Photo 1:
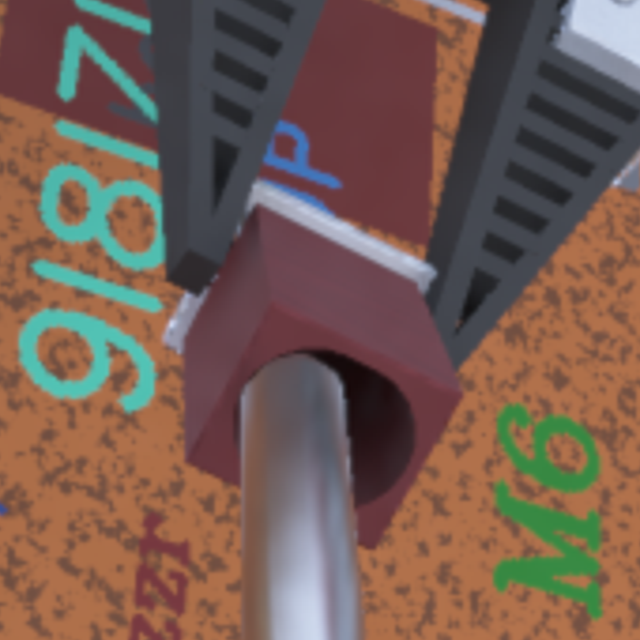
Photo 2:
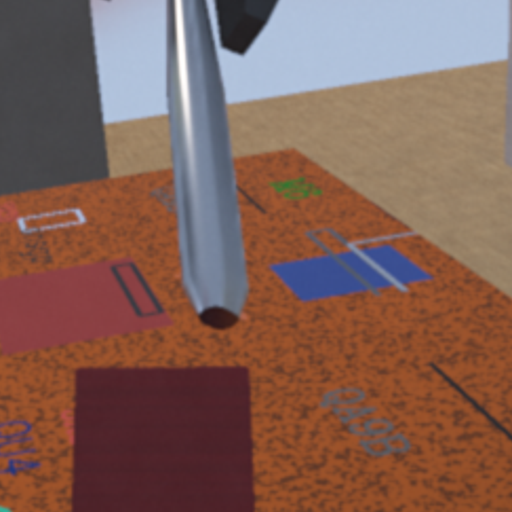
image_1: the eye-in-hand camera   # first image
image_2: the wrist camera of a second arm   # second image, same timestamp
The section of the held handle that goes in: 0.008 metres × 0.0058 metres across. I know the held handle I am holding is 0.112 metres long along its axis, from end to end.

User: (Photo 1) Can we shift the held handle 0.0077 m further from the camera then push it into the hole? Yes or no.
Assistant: No. Tilt the held handle's back end 3° to the right and 9° nearer to the camera, pivoting on its leading end. Turn it 44° clockwise, as seen from its back end. Then make that move, and slide it straight in.
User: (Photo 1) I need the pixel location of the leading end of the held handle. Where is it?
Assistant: (290, 375)
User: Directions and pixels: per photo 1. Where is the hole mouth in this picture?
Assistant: (324, 430)
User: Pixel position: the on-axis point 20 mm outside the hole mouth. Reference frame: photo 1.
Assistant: (343, 520)
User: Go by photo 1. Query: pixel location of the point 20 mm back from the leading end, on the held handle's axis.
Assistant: (297, 506)
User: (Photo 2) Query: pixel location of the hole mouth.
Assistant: (162, 396)
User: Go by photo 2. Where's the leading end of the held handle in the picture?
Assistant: (218, 318)
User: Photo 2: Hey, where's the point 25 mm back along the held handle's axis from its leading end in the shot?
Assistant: (201, 152)
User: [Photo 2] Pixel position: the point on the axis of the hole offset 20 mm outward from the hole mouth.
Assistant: (161, 241)
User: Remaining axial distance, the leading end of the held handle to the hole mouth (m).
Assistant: 0.0071 m
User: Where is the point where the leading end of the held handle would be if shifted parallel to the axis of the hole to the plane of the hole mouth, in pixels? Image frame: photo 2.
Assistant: (220, 377)
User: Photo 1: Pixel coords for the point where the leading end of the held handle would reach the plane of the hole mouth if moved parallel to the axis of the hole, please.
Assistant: (286, 348)
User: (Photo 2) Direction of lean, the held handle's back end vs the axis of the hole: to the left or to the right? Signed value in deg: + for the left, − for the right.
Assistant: 3
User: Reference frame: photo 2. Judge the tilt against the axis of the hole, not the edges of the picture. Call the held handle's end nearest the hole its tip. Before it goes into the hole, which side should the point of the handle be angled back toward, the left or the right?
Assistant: It should be angled back toward the left.
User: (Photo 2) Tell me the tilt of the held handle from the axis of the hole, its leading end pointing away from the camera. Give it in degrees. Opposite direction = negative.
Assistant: -9
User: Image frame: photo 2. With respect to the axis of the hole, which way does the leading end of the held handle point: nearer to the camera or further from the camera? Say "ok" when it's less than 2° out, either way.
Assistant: nearer
